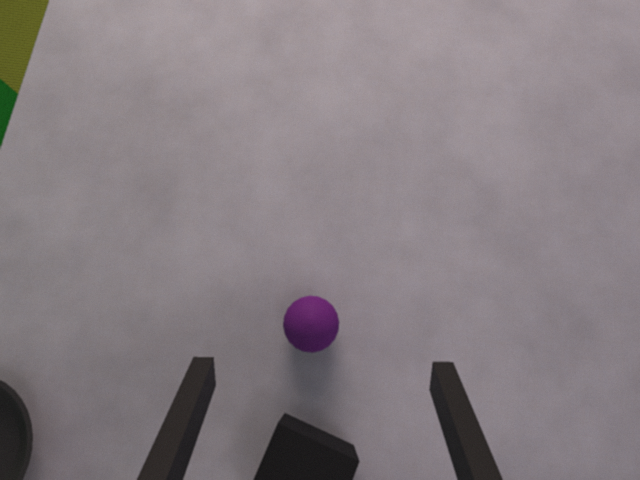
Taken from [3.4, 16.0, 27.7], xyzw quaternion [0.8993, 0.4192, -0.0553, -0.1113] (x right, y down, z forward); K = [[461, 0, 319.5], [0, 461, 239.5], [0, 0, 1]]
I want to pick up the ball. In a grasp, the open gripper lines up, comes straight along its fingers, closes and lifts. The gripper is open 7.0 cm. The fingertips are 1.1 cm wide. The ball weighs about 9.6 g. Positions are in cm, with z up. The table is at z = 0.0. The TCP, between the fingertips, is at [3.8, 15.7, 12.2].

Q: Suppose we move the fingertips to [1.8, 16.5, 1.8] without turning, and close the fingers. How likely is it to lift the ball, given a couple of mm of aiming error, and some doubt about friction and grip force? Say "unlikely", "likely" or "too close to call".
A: likely

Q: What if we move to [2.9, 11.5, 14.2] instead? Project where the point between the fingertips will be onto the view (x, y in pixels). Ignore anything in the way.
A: [184, 453]

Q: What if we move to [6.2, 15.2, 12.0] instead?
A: [359, 443]
